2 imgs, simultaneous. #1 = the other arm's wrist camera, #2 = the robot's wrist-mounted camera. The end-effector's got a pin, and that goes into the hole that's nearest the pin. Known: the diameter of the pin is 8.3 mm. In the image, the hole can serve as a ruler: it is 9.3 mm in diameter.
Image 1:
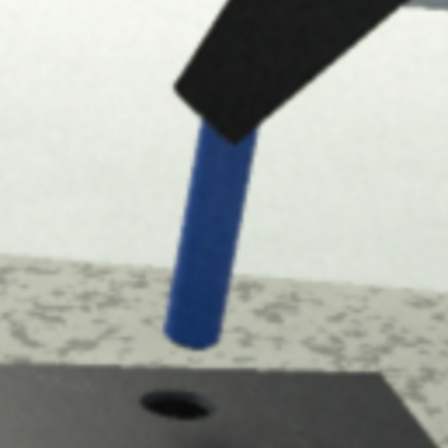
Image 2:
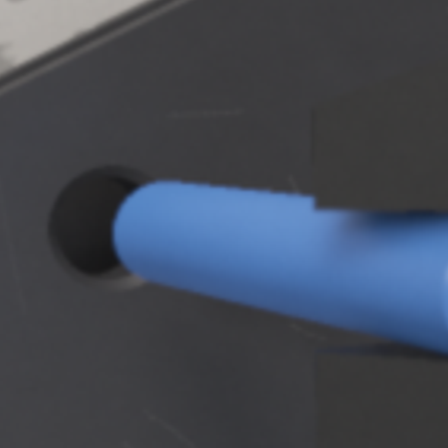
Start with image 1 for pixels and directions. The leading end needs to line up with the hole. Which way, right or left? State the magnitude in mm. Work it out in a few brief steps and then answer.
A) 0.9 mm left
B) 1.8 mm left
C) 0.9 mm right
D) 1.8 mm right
Leading end at [190, 340], hole at [178, 404]
Gap along the axis ≈ 9.9 mm
Pushed straight in, it lands at [184, 405]
Its miss has a component of 6.1 px right
Scale that way ≈ 6.94 px/mm
Offset = 6.1 / 6.94 = 0.9 mm
So: A
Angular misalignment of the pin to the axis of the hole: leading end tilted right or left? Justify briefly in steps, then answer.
Leading end at [190, 340]
20 mm back along its center line: [214, 210]
If it were straight, that would be at [203, 207]
The difference has a component of 11.0 px right
At about 7.13 px/mm, that's 11.0 / 7.13 = 1.5 mm
Its back end leans asin(1.5 / 20) = 4° that way, so its leading end points left
So: Left
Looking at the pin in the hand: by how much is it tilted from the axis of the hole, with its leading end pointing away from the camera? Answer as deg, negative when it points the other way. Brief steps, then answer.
If it were straight, the pin would be seen about 70° from end-on
It's seen about 67° from end-on
Its back end leans 70 - 67 = 3° toward the camera, so its leading end points away from the camera
So: 3
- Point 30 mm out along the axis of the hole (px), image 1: [197, 205]
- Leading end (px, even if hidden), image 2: [159, 231]
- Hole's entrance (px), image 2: [112, 228]
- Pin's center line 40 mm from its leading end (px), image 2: [434, 279]
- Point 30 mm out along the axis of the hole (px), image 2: [238, 244]
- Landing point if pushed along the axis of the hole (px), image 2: [122, 227]
